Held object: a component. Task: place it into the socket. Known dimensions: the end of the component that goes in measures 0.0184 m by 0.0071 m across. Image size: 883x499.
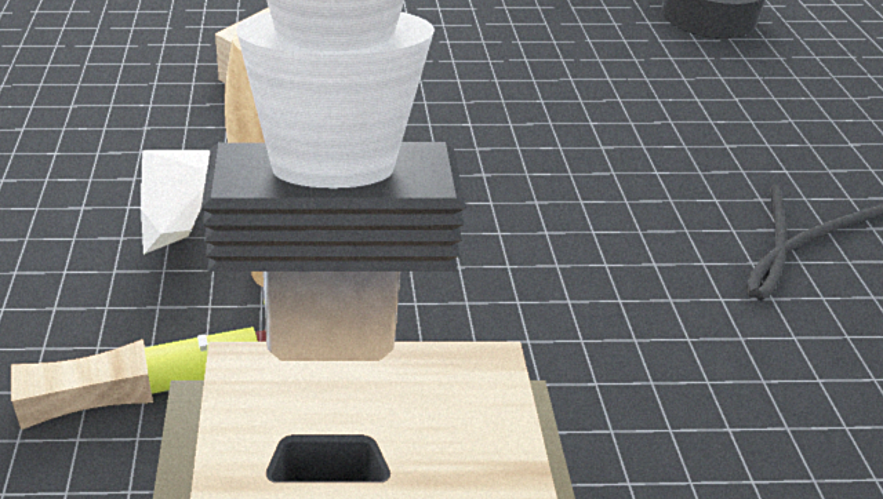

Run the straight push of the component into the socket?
Yes. It's lined up and straight, so guide it straight in.
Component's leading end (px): (330, 345)
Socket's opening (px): (327, 458)
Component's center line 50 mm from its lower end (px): (334, 54)
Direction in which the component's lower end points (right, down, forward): [0.00, 0.78, 0.62]
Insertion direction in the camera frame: [0.00, 0.78, 0.62]
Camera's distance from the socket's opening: 15.9 cm
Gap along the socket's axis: 28.6 mm
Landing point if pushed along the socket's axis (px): (327, 458)
